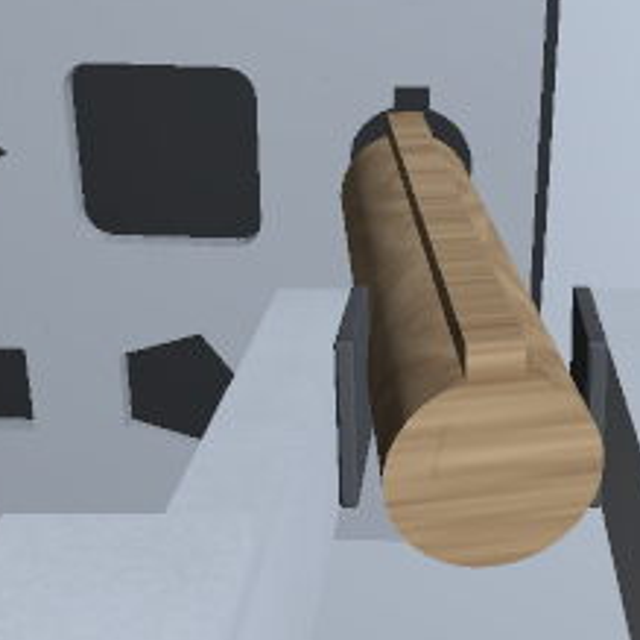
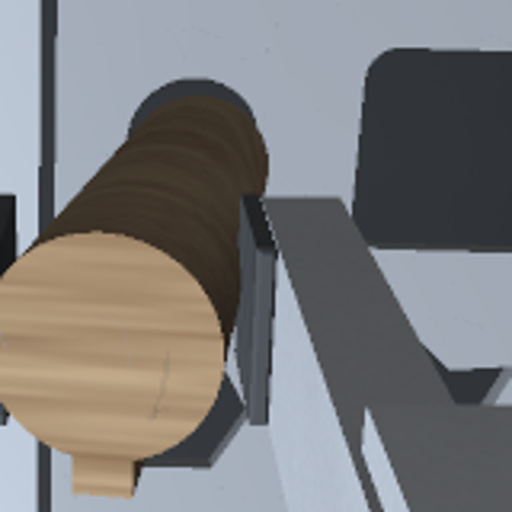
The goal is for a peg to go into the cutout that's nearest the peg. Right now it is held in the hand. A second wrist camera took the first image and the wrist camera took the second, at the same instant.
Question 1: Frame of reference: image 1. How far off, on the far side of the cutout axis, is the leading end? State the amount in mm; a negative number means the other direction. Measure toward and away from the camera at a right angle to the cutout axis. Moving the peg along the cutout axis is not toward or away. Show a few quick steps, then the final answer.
Image 1: leading end at (405, 194), cutout at (410, 165)
Image 2: leading end at (198, 165), cutout at (193, 145)
Let g be the gap along the axis, d the offset away from image 1's camera, and s the offset to the right in image 1
s ≈ 0.2 mm
In image 1 it looks 6.1 mm out along the axis: 0.33 g + 0.94 d = 6.1
In image 2 it looks 4.0 mm out along the axis: 0.21 g - 0.86 d - 0.46 s = 4.0
Solving: g = 18.9 mm, d = -0.1 mm
Final answer: -0.1
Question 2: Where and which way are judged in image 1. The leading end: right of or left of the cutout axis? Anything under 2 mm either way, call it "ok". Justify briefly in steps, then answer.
Leading end at (405, 194), cutout at (410, 165)
Gap along the axis ≈ 18.8 mm
Pushed straight in, it lands at (411, 165)
Its miss has a component of 1.0 px right
Scale that way ≈ 4.43 px/mm
Offset = 1.0 / 4.43 = 0.2 mm
Final answer: ok
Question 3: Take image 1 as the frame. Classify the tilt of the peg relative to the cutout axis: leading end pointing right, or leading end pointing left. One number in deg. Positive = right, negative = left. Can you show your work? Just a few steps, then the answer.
Leading end at (405, 194)
50 mm back along its center line: (440, 304)
If it were straight, that would be at (386, 304)
The difference has a component of 53.8 px right
At about 6.21 px/mm, that's 53.8 / 6.21 = 8.7 mm
Its back end leans asin(8.7 / 50) = 10° that way, so its leading end points left
Final answer: -10
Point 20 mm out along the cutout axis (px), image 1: (404, 196)
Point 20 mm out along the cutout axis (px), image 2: (199, 166)
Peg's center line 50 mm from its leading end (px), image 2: (160, 237)
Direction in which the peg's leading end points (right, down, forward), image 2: [0.17, -0.29, 0.94]
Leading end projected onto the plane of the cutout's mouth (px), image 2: (192, 145)
